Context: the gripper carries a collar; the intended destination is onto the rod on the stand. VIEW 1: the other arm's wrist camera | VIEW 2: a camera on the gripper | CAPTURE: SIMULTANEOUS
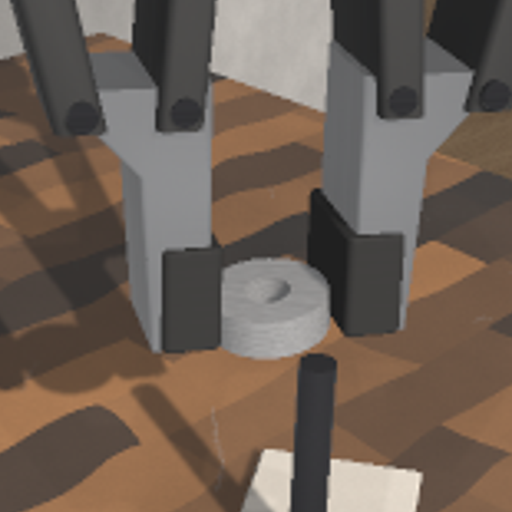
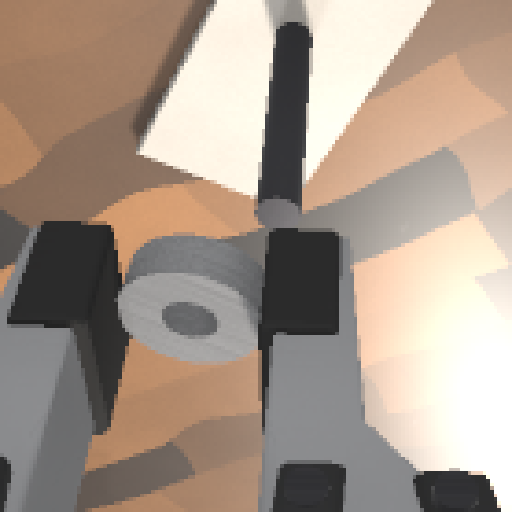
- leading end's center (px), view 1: (268, 325)
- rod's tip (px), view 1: (317, 362)
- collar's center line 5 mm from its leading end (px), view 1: (267, 299)
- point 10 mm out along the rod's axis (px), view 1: (321, 311)
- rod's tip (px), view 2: (278, 214)
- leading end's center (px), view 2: (201, 280)
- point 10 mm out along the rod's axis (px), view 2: (273, 265)
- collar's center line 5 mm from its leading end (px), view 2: (193, 309)
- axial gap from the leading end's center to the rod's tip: 10 mm
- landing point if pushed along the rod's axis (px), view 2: (209, 228)
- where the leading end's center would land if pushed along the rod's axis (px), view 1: (266, 378)

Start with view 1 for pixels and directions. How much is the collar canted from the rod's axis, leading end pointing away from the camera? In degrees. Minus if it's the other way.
4.2

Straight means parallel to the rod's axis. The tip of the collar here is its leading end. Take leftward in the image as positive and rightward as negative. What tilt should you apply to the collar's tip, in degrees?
4.9°

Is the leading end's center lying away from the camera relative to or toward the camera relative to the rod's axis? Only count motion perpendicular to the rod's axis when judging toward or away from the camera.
toward
